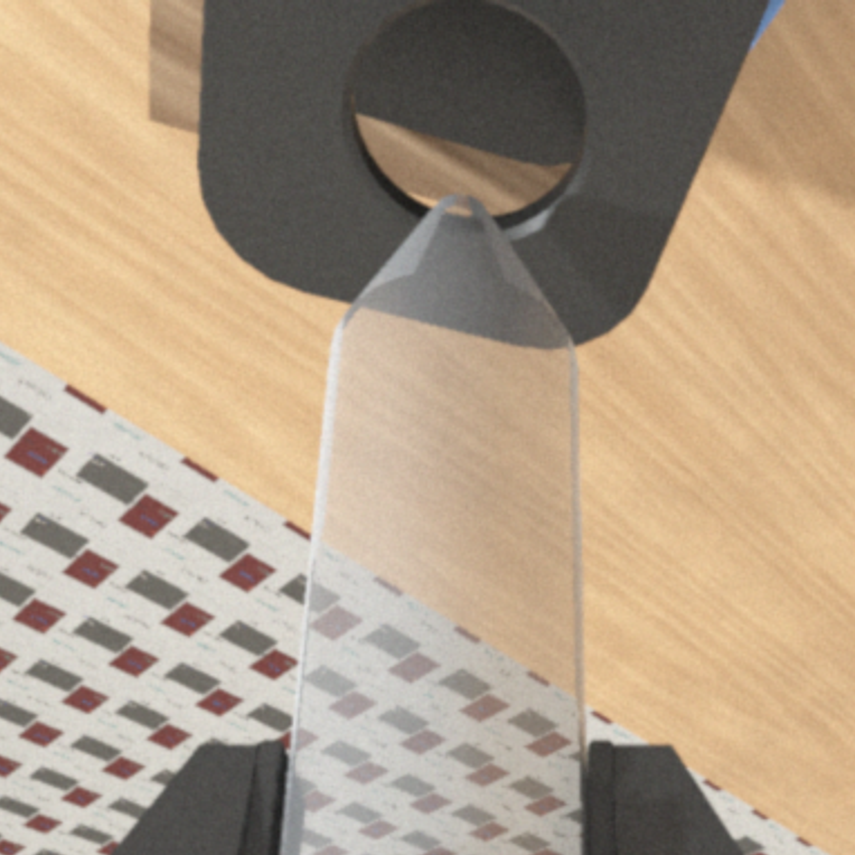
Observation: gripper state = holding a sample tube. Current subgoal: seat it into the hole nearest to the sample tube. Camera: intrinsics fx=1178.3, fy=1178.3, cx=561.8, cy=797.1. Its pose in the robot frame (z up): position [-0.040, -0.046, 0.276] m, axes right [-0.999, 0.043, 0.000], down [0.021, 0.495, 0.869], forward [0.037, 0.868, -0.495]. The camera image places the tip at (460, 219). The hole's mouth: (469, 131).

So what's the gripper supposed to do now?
Swing the sample tube's tail end 4 deg toward the viewer, pivoting on its tip. Move the sample tube 3.9 mm toward the viewer. Then push it straight in.
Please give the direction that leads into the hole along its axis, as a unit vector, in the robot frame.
[0.00, 0.00, -1.00]
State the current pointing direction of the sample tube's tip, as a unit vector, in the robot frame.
[0.01, -0.08, -1.00]
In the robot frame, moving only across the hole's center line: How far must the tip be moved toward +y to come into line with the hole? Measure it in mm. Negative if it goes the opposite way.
-3.8
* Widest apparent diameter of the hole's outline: 243 px
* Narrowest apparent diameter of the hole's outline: 227 px
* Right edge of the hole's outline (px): (586, 146)
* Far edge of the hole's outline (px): (462, 237)
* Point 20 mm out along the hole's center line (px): (462, 238)
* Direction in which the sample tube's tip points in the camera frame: [-0.01, -0.90, 0.43]
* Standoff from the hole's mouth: 11.0 mm
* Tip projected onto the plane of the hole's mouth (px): (464, 162)
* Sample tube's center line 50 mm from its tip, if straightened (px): (438, 546)
